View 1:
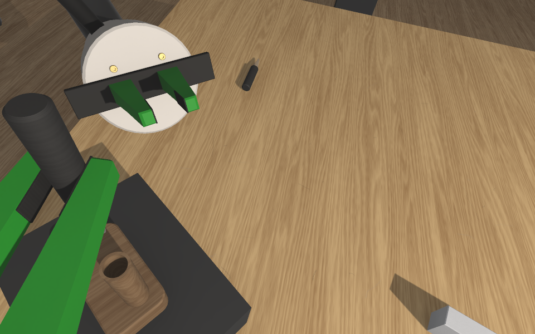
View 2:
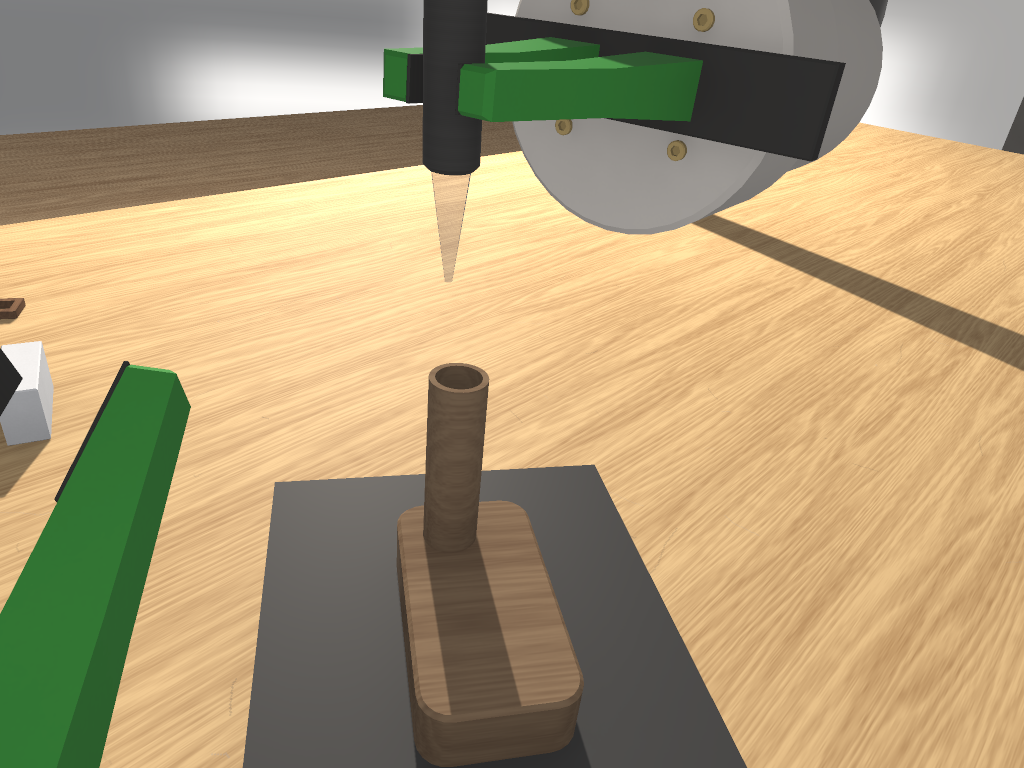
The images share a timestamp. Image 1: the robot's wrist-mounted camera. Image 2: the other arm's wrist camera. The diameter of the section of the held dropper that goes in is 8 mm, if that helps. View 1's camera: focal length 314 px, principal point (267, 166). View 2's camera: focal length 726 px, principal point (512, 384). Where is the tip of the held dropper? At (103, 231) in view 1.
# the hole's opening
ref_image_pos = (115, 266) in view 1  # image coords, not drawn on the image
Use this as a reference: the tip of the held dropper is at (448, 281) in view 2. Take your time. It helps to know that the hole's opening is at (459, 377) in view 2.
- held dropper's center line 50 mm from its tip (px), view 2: (455, 18)
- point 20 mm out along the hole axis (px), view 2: (463, 298)
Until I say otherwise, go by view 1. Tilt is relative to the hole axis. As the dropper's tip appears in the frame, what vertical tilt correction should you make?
Tip tilted up
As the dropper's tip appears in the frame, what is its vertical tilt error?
Tip tilted down
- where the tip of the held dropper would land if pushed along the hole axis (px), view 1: (119, 254)
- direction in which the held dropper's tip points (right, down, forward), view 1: [-0.12, 0.62, 0.77]
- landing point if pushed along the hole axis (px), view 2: (443, 385)
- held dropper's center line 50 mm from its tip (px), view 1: (56, 153)
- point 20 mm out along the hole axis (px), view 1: (102, 249)
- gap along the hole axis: 25.7 mm
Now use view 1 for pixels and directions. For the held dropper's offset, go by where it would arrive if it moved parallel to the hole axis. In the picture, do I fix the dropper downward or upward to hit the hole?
Fix it downward in the picture.
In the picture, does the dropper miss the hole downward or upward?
It misses upward in the picture.
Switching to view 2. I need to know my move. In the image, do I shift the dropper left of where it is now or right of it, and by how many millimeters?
Right of it, 3.5 mm
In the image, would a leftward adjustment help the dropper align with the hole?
No
